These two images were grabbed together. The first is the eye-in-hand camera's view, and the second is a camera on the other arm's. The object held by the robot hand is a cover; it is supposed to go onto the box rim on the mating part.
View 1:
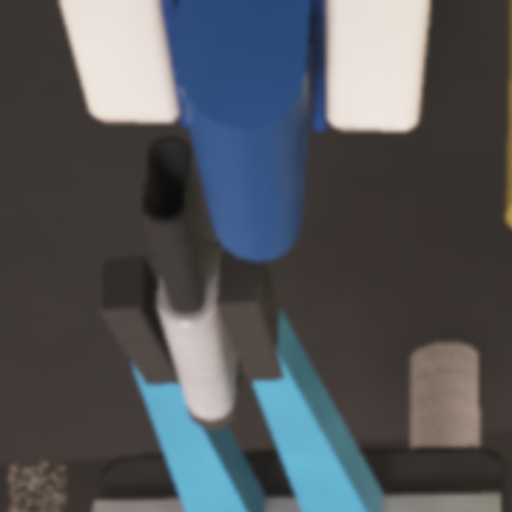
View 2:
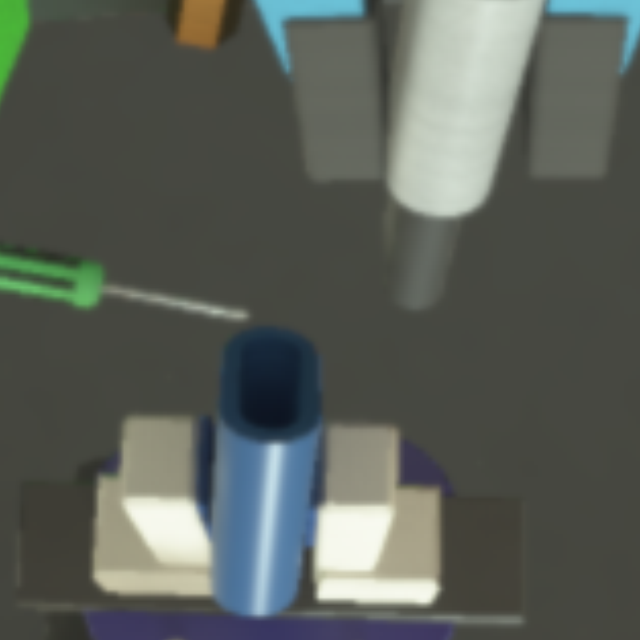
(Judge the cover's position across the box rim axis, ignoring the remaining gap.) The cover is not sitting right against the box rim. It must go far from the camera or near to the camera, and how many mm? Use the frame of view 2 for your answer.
Far from the camera, by 13 mm.

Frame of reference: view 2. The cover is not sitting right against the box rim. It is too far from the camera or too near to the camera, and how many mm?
Too near to the camera, by 13 mm.

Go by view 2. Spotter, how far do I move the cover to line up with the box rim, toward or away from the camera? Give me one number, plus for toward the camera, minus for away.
-13 mm

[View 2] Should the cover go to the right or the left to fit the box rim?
It should go to the right.

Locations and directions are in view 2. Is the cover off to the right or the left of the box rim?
It's off to the left.

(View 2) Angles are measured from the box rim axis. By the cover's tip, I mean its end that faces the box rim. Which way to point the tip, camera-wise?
Toward the camera.

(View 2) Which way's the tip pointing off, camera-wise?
Away from the camera.

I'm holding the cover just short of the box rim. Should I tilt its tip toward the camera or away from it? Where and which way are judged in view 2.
Toward the camera.
